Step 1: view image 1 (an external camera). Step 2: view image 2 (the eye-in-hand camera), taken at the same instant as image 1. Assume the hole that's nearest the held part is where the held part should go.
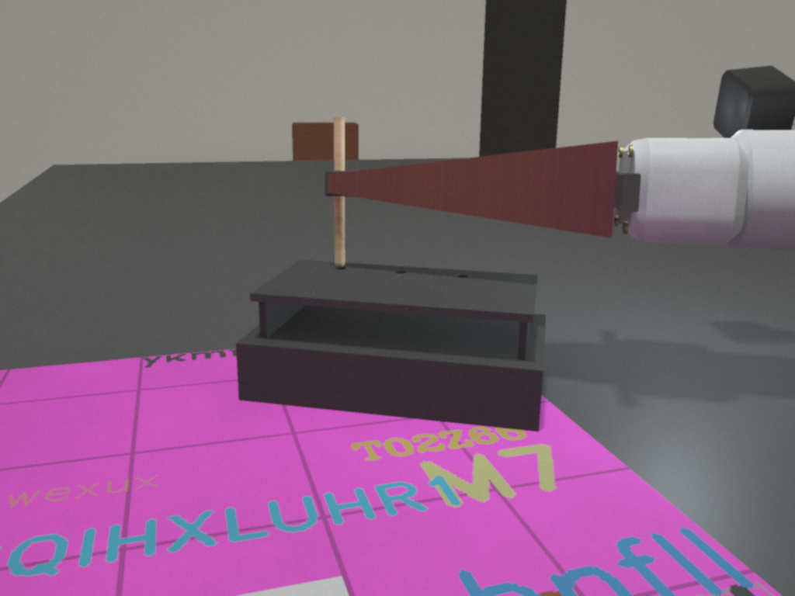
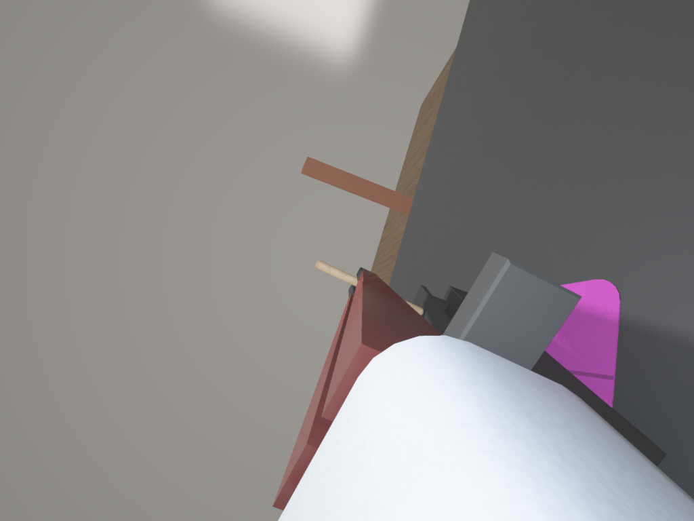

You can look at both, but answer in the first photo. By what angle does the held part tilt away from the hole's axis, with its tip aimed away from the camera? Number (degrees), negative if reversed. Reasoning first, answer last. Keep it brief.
If it were straight, the held part would be seen about 76° from end-on
It's seen about 81° from end-on
Its tail end leans 81 - 76 = 5° away from the camera, so its tip points toward the camera
Final answer: -5
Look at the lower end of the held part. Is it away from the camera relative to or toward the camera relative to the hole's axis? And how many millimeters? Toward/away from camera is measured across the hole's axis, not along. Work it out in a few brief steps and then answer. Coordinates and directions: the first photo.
The first photo: tip at (339, 267), hole at (340, 268)
The second photo: tip at (422, 313), hole at (422, 315)
Let g be the gap along the axis, d the offset away from the first photo's camera, and s the offset to the right in the first photo
s ≈ -0.3 mm
In the first photo it looks 0.5 mm out along the axis: 0.97 g + 0.24 d = 0.5
In the second photo it looks -1.3 mm across the axis (down is positive): -1.0 d + 0.03 s = -1.3
Solving: g = 0.2 mm, d = 1.3 mm
Final answer: Away, 1.3 mm
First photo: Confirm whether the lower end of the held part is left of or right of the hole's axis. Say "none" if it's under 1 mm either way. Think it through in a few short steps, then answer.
Tip at (339, 267), hole at (340, 268)
Gap along the axis ≈ 0.2 mm
Pushed straight in, it lands at (339, 267)
Its miss has a component of 0.7 px left
Scale that way ≈ 2.2 px/mm
Offset = 0.7 / 2.2 = 0.3 mm
Final answer: none
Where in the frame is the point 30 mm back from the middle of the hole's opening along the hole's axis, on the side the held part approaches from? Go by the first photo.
(339, 202)
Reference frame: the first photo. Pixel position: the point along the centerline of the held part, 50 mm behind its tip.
(339, 155)
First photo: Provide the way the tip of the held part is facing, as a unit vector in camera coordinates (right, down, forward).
[-0.01, 0.98, 0.18]
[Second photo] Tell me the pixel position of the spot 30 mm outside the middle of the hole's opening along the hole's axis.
(373, 298)
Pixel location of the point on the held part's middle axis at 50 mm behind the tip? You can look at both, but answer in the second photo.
(343, 276)
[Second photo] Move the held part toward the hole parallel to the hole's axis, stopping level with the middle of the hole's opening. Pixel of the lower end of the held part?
(423, 313)
